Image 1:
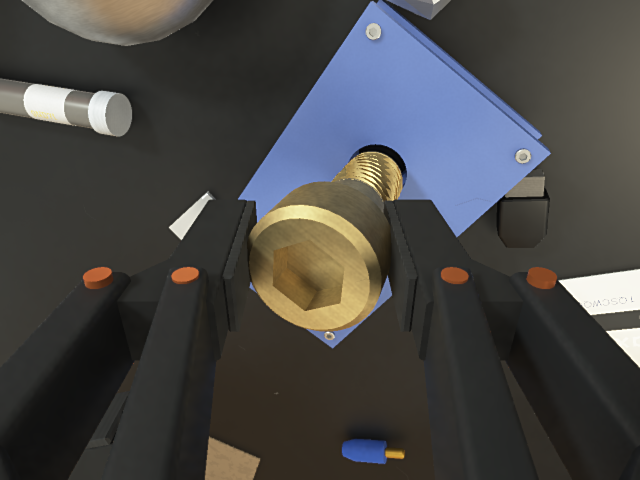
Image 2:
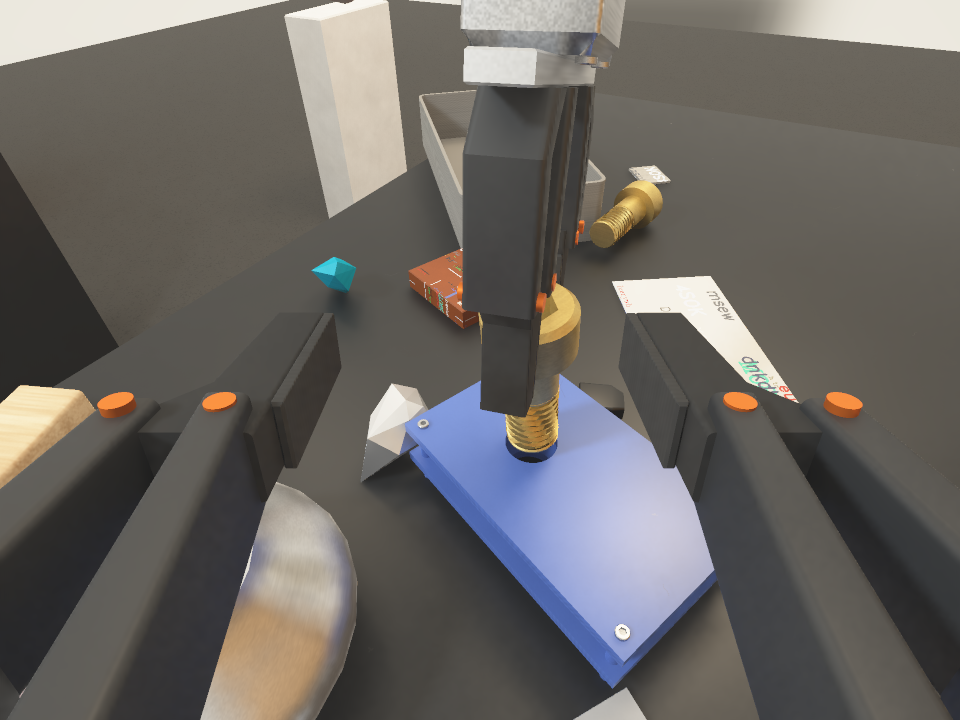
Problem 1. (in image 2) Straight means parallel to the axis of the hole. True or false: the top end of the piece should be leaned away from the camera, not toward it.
True

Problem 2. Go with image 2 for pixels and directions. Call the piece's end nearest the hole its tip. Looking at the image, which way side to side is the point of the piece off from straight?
Right
